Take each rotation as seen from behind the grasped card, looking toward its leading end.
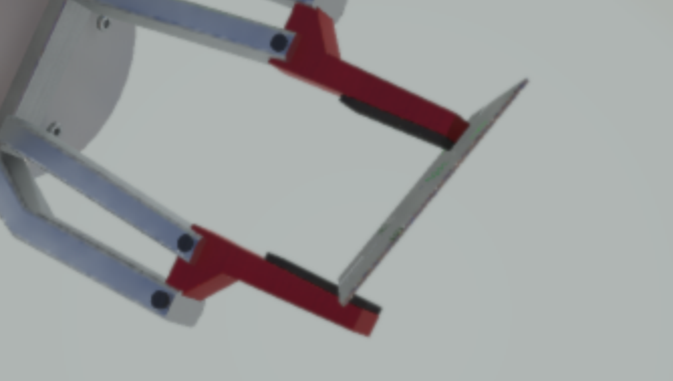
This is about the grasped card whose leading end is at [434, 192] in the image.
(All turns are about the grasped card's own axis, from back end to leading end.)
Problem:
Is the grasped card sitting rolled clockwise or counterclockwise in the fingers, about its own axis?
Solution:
counterclockwise
